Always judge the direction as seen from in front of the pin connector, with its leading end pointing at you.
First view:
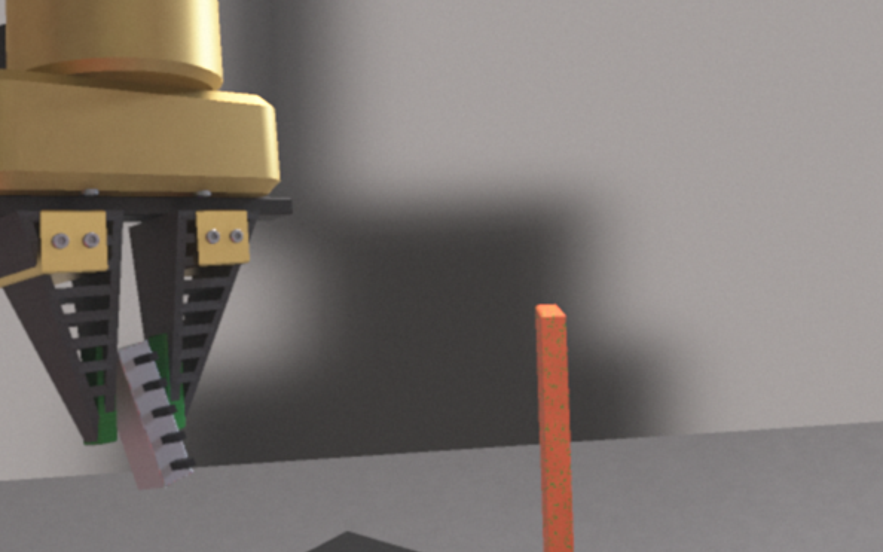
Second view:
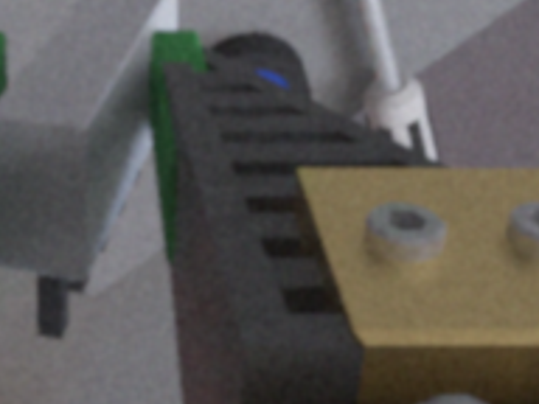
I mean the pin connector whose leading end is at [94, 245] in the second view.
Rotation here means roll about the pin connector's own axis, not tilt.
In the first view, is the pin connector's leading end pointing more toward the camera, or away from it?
Toward

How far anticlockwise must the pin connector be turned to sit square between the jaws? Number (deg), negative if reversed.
-15
